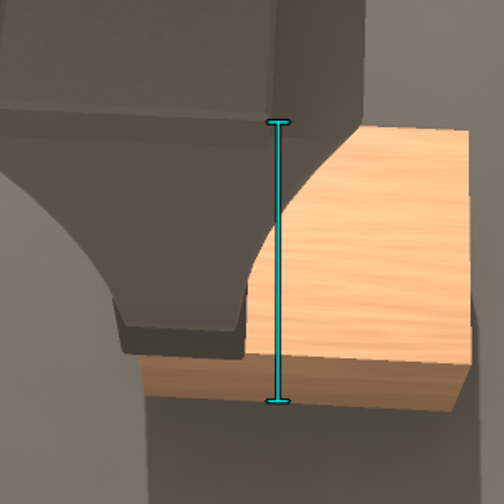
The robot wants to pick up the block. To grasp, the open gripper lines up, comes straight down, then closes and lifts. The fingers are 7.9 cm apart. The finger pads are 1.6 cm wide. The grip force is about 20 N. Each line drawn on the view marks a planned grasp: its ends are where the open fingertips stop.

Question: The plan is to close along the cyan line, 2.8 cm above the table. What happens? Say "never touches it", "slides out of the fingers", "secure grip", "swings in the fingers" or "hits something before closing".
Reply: secure grip
